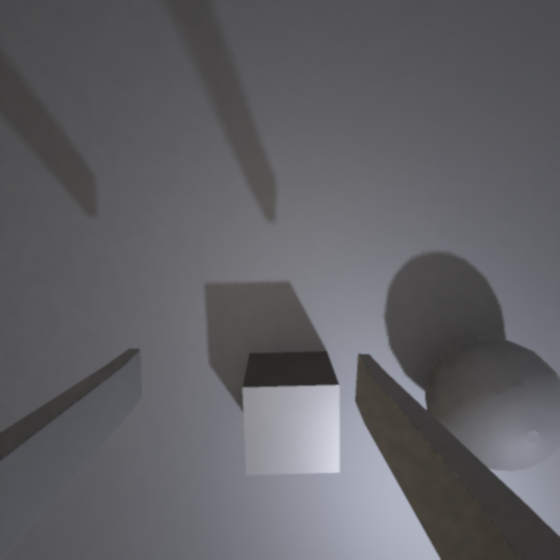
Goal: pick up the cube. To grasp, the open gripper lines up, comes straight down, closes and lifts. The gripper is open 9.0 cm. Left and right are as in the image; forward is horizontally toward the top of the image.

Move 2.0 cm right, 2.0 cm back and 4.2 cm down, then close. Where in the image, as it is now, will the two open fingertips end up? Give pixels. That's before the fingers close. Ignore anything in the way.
(208, 376) and (377, 379)

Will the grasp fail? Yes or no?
No

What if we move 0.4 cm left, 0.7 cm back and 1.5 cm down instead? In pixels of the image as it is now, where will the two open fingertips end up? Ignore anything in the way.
(144, 374) and (340, 378)

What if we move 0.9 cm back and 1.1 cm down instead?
(151, 381) and (350, 385)

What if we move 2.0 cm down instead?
(156, 355) and (347, 360)

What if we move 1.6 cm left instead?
(103, 373) and (319, 378)

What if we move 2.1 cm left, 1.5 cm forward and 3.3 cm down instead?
(119, 317) and (302, 321)

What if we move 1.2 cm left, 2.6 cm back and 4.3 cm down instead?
(149, 386) and (316, 390)
